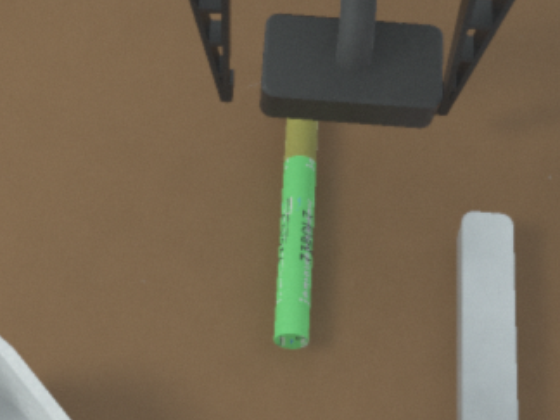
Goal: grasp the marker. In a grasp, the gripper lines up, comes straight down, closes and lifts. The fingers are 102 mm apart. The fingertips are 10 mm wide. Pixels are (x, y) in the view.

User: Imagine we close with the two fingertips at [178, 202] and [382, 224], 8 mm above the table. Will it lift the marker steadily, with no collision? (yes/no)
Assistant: yes
